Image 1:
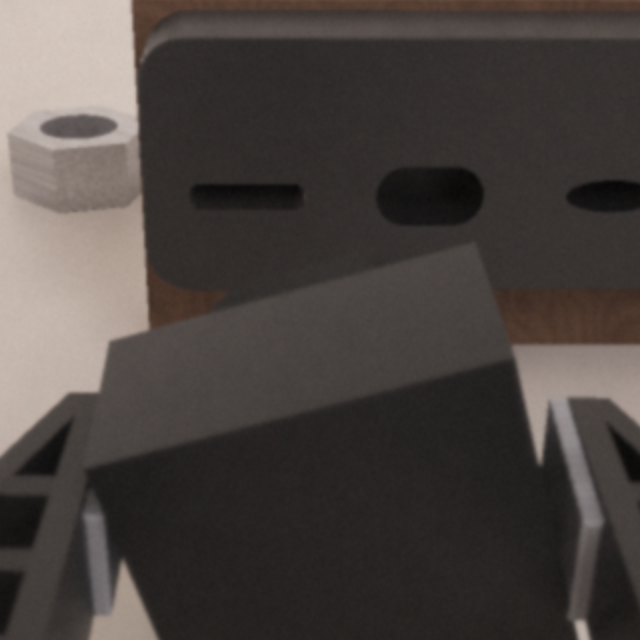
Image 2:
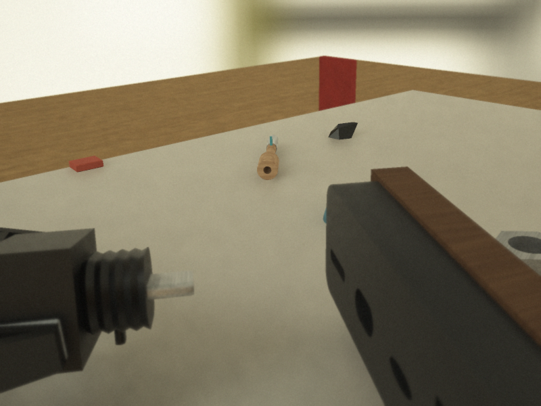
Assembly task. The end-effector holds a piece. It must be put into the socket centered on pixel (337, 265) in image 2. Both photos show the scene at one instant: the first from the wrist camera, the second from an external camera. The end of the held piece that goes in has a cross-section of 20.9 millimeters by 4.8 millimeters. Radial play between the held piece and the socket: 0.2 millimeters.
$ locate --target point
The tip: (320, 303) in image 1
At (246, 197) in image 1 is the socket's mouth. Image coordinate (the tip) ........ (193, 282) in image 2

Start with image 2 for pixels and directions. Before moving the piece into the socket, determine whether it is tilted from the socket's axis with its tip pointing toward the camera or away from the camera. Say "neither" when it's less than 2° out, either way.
neither
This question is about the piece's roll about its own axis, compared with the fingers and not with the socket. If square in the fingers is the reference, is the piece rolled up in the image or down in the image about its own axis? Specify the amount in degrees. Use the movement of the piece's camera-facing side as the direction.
up, 16°
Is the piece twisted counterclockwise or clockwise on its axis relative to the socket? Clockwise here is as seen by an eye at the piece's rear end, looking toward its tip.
counterclockwise
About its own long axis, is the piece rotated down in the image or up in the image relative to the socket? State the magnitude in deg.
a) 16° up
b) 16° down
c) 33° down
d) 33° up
a
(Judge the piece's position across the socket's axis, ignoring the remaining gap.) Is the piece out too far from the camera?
No
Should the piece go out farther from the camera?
Yes
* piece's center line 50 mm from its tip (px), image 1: (337, 489)
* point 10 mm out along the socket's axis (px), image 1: (246, 217)
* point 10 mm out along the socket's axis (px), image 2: (312, 267)
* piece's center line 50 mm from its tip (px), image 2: (46, 296)
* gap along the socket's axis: 55.5 mm
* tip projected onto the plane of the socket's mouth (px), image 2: (345, 267)
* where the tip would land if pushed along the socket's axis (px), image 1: (307, 172)
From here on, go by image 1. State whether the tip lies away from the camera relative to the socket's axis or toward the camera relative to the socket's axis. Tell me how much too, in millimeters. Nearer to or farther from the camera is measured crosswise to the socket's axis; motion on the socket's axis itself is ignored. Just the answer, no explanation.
toward, 4.4 mm
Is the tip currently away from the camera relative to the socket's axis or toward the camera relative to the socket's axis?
toward
